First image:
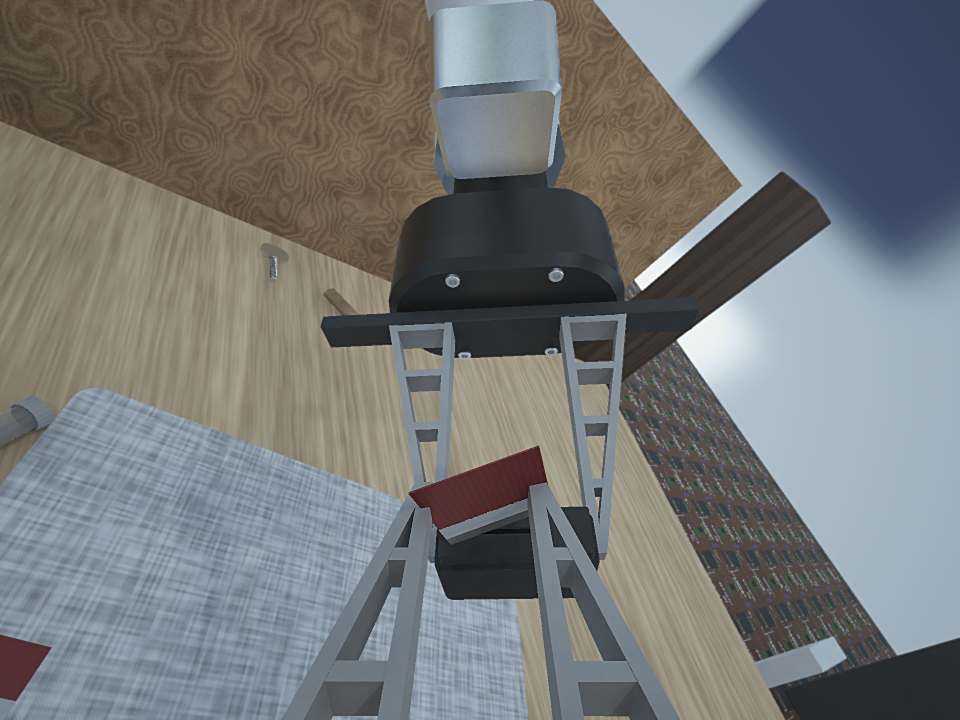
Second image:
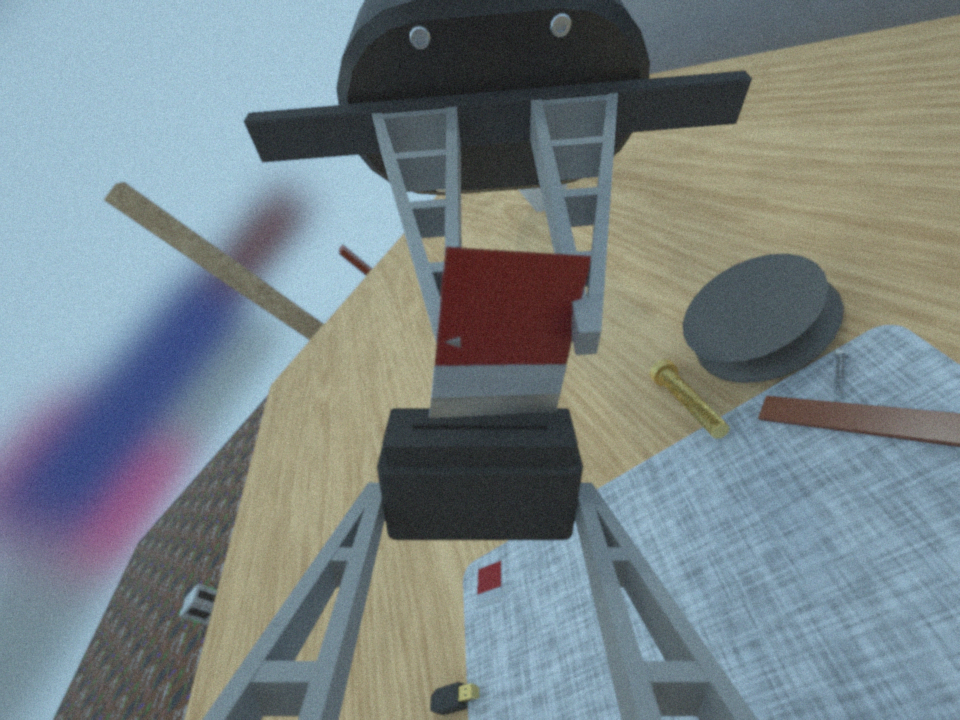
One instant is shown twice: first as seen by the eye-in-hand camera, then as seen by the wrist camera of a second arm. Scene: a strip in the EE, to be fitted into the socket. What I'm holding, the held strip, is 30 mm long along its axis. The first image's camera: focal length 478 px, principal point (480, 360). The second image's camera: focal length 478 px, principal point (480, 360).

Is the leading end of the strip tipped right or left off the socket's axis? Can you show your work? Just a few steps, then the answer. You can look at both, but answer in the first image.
Leading end at (501, 525)
20 mm back along its center line: (484, 490)
If it were straight, that would be at (497, 478)
The difference has a component of 13.6 px left
At about 5.19 px/mm, that's 13.6 / 5.19 = 2.6 mm
Its rear end leans asin(2.6 / 20) = 7° that way, so its leading end points right
Final answer: Right
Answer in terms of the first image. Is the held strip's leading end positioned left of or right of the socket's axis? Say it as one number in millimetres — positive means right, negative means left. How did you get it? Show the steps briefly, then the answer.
Leading end at (501, 525), socket at (514, 530)
Gap along the axis ≈ 2.9 mm
Pushed straight in, it lands at (502, 530)
Its miss has a component of 12.2 px left
Scale that way ≈ 4.39 px/mm
Offset = 12.2 / 4.39 = 2.8 mm
Final answer: -2.8
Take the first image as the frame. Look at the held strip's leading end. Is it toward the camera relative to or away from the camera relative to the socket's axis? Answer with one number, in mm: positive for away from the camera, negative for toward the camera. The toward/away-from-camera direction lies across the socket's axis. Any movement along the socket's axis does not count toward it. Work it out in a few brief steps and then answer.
The first image: leading end at (501, 525), socket at (514, 530)
The second image: leading end at (495, 413), socket at (479, 426)
Let g be the gap along the axis, d the offset away from the first image's camera, and s the offset to the right in the first image
s ≈ -2.8 mm
In the first image it looks 1.3 mm out along the axis: 0.42 g + 0.91 d + 0.03 s = 1.3
In the second image it looks 2.2 mm out along the axis: 0.76 g - 0.65 d - 0.02 s = 2.2
Solving: g = 3.0 mm, d = 0.2 mm
Final answer: 0.2
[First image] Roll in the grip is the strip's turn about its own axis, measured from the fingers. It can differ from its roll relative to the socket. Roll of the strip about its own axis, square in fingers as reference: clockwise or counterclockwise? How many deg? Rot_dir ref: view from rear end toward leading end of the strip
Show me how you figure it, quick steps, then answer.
Across its leading end, its midline runs from (452, 542) to (551, 507)
Square in the fingers, that would run from (451, 528) to (554, 521)
So it's rolled about 16° counterclockwise
Final answer: Counterclockwise, 16°
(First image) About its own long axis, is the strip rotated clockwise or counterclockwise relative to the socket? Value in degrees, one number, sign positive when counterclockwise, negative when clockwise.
16
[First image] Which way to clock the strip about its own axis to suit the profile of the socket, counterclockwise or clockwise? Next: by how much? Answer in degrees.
Clockwise, 16°
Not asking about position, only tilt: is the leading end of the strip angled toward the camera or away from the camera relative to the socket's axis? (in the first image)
Away
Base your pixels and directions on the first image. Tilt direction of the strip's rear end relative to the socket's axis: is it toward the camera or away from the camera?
Toward
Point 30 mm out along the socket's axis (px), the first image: (510, 457)
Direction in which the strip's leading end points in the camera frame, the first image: [0.20, 0.60, 0.78]
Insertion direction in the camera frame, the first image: [0.07, 0.70, 0.71]
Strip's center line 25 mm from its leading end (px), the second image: (517, 281)
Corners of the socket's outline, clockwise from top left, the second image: (413, 424), (546, 424), (547, 428), (412, 428)
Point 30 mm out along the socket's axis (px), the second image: (479, 274)
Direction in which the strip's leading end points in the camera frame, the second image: [-0.13, 0.90, 0.42]
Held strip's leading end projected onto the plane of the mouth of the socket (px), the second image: (495, 426)
